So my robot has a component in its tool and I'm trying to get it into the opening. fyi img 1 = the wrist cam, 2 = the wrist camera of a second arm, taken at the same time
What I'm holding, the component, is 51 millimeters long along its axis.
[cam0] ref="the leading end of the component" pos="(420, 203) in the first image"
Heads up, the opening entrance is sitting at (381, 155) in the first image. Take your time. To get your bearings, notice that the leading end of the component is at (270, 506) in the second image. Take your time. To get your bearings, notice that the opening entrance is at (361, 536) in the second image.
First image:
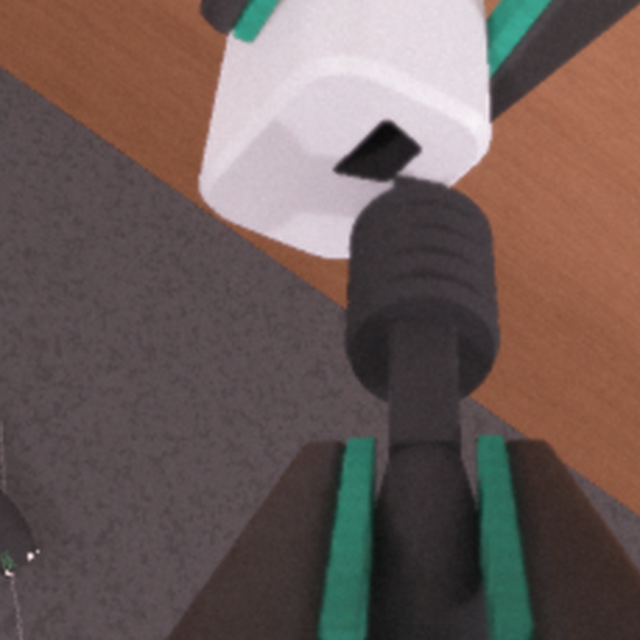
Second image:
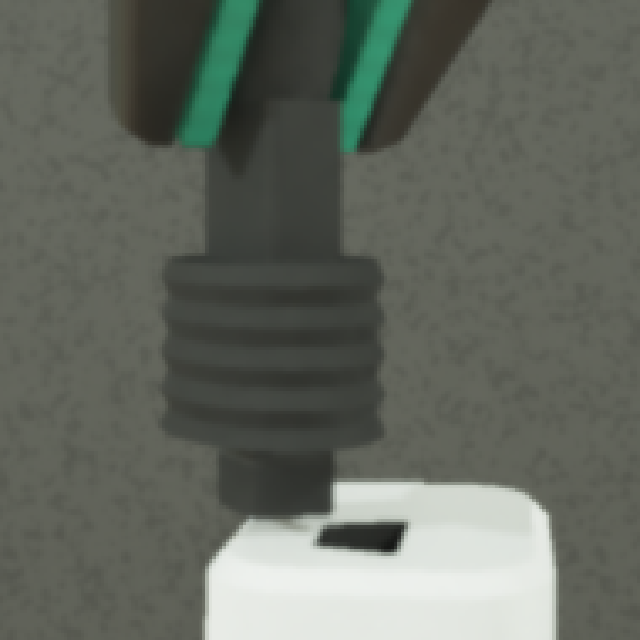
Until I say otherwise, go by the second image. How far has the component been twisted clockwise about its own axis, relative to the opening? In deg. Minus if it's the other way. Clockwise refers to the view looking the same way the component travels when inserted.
-35

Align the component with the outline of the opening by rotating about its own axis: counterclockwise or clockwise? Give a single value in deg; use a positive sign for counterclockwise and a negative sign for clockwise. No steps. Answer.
-35

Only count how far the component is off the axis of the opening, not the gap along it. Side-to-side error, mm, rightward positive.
-5.9 mm

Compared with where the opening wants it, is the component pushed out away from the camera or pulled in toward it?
Pushed out

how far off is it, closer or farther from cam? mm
farther, 3.4 mm

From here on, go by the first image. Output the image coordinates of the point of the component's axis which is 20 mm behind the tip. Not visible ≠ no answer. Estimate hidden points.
(423, 395)

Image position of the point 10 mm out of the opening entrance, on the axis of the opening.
(377, 244)

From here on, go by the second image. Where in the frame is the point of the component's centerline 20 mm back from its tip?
(271, 204)

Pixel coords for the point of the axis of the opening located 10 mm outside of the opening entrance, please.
(363, 378)

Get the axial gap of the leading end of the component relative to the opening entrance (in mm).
1.2

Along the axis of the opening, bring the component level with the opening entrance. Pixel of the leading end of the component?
(270, 524)

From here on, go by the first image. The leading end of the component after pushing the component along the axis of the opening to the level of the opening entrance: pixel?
(420, 193)

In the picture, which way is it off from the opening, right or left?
right

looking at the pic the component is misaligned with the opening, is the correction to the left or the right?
to the left
